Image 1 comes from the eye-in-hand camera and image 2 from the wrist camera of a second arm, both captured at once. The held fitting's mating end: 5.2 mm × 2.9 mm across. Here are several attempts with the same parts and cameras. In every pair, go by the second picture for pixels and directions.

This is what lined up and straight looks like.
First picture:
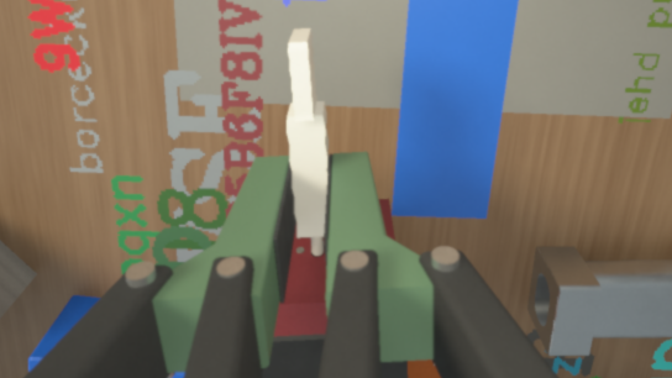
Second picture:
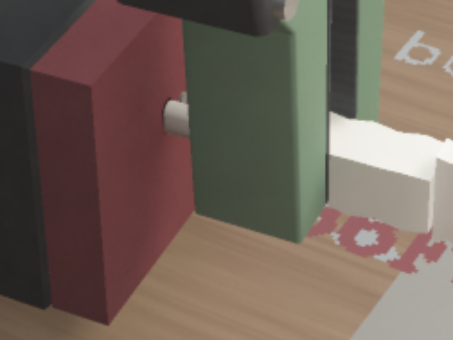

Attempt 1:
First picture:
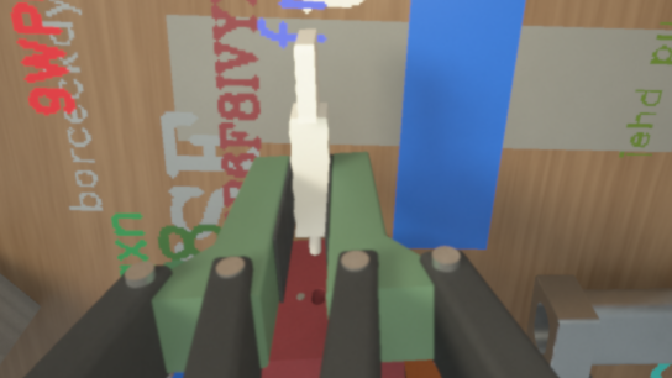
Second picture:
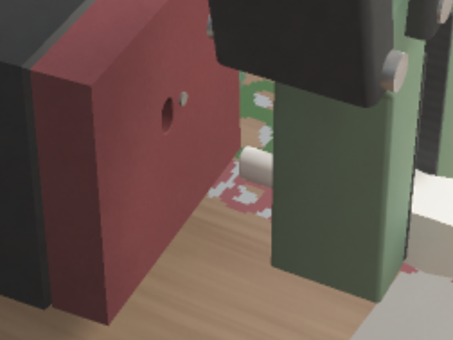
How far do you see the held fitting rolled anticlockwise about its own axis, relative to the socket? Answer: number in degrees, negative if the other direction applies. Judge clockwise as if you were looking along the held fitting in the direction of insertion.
0.0

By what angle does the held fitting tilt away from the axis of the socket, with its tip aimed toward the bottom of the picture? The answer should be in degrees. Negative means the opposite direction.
-2.3

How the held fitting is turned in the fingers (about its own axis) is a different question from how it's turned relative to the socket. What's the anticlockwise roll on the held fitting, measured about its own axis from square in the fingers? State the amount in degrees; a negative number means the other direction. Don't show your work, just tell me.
0.0

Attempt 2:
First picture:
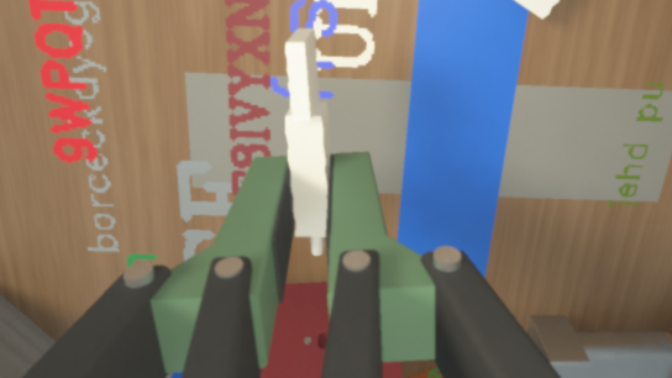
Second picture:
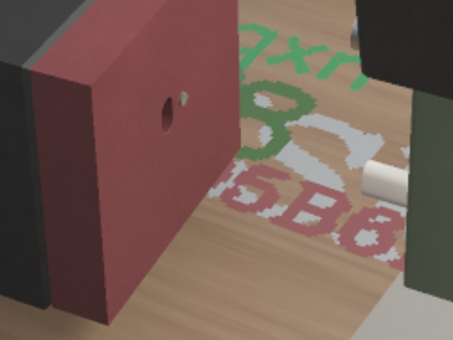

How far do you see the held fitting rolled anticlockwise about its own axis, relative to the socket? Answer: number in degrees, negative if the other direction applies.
-6.2

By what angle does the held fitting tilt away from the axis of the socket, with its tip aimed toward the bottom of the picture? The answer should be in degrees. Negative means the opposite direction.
-1.0

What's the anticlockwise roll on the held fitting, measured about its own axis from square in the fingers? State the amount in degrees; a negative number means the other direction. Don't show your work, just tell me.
-6.2
